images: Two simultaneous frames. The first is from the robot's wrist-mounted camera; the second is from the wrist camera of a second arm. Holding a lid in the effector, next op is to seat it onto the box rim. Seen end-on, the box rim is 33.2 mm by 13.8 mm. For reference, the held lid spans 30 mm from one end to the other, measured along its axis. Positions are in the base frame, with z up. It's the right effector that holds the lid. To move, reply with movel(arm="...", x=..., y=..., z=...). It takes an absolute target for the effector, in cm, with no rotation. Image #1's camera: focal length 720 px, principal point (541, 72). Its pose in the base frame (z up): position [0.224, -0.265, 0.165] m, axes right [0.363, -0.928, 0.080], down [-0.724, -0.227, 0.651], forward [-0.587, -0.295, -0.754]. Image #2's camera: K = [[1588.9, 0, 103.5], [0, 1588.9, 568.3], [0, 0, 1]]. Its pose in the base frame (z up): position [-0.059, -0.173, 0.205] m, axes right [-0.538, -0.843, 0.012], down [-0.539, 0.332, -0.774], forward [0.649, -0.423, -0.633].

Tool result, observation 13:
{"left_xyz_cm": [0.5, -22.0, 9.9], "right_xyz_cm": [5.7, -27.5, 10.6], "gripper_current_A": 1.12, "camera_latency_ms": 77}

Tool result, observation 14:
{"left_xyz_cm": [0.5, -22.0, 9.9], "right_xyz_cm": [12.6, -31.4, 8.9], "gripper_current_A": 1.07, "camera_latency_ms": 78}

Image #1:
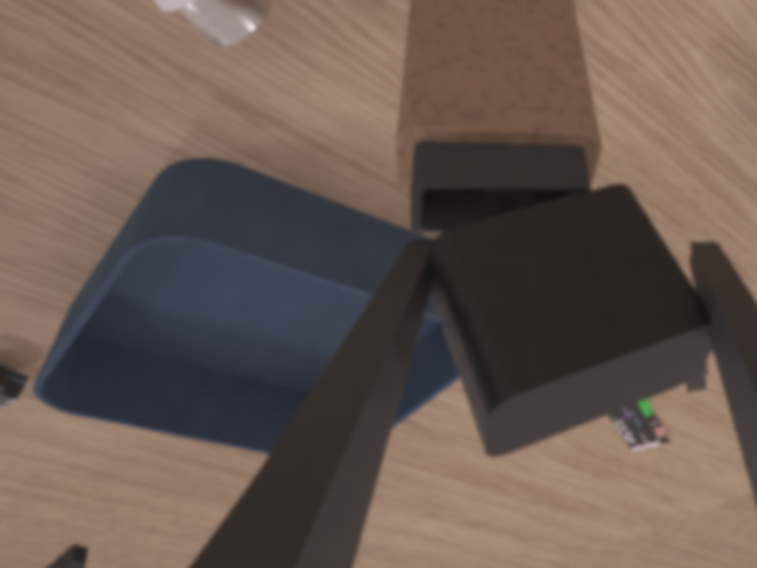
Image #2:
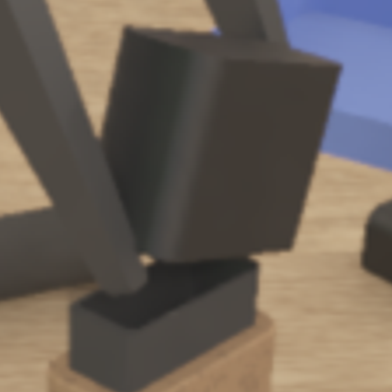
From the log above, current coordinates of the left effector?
[0.5, -22.0, 9.9]
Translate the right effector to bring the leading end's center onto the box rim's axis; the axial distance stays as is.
movel(arm="right", x=12.5, y=-30.9, z=8.9)
